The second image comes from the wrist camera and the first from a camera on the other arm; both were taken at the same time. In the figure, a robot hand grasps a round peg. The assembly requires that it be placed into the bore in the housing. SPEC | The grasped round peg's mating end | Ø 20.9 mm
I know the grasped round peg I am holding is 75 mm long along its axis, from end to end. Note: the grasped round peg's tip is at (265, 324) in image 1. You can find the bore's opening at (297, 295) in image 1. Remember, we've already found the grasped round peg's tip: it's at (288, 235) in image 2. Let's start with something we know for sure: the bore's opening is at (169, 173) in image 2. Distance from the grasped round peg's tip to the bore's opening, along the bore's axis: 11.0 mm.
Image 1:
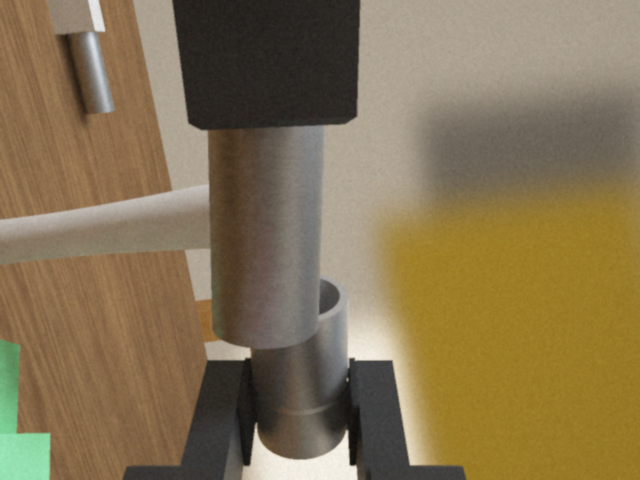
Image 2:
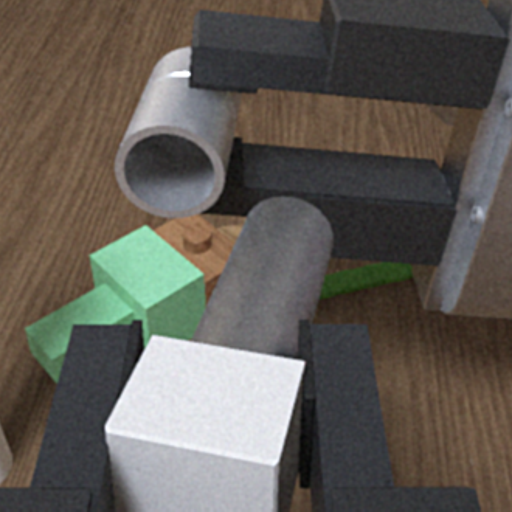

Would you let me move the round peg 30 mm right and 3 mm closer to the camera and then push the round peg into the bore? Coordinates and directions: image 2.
Not yet. That move goes the wrong way. Swing the round peg's back end 9° right and 2° farther from the camera, pivoting on its tip. Move the round peg 30 mm left and 3 mm closer to the camera. Then push it straight in.
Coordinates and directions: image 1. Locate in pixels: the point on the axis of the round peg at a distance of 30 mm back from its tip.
(266, 173)
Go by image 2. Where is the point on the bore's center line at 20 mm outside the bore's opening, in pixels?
(153, 223)
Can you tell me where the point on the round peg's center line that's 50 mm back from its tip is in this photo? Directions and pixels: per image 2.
(233, 389)
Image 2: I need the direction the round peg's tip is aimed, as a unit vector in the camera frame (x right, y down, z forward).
[0.22, -0.44, 0.87]
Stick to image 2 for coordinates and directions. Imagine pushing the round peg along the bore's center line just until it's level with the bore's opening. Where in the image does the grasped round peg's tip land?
(290, 207)
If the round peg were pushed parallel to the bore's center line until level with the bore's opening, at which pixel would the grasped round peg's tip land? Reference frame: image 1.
(268, 369)
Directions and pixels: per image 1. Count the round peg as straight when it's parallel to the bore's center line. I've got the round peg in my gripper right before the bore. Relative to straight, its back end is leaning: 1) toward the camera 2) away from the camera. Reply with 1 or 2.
2
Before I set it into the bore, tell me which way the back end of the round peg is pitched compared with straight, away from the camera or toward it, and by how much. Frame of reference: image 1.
Away from the camera by 9°
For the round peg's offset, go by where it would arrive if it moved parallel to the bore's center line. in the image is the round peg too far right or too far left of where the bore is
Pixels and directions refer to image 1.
too far left
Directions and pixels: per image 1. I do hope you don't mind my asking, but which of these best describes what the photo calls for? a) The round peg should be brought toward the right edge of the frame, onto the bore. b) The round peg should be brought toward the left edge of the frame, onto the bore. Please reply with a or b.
a
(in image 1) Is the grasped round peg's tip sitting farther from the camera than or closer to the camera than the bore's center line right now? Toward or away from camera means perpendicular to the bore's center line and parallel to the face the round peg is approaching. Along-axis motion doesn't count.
closer
